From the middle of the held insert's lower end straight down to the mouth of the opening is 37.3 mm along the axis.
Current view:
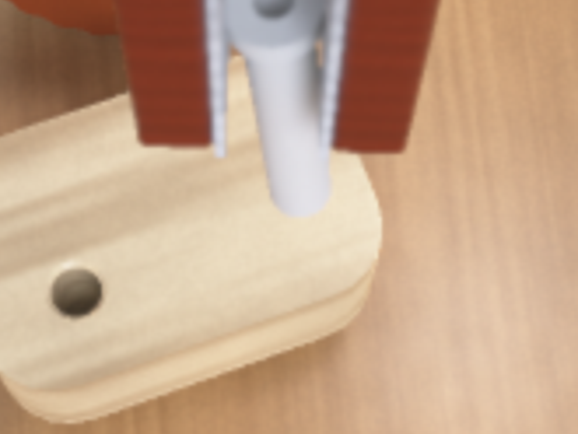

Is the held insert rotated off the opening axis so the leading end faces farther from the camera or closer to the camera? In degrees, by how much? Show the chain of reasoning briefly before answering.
If it were straight, the held insert would be seen about 25° from end-on
It's seen about 28° from end-on
Its back end leans 28 - 25 = 3° farther from the camera, so its leading end points closer to the camera
So: 3 deg closer
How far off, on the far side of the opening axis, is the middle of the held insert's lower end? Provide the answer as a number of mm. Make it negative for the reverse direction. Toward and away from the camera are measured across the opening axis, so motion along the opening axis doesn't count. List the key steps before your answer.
Leading end at [300, 189], opening at [75, 290]
Gap along the axis ≈ 37.3 mm
Pushed straight in, it lands at [290, 315]
Its miss has a component of 55.3 px closer to the camera
Scale that way ≈ 7.48 px/mm
Offset = 55.3 / 7.48 = 7.4 mm
So: -7.4
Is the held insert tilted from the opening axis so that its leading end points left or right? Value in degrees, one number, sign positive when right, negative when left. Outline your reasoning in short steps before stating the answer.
Leading end at [300, 189]
30 mm back along its center line: [274, 6]
If it were straight, that would be at [313, 24]
The difference has a component of 35.1 px left
At about 12.71 px/mm, that's 35.1 / 12.71 = 2.8 mm
Its back end leans asin(2.8 / 30) = 5° that way, so its leading end points right
So: 5
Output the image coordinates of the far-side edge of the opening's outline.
[72, 265]
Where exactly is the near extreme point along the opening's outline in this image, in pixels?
[78, 314]
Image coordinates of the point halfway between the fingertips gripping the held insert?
[273, 82]
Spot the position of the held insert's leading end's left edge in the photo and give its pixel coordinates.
[270, 194]
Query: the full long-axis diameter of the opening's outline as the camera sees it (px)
52
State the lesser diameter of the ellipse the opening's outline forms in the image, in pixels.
49
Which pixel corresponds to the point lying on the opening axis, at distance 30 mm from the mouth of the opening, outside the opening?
[39, 188]
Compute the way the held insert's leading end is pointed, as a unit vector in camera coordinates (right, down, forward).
[0.09, 0.24, 0.97]
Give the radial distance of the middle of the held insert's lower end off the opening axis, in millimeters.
27.5
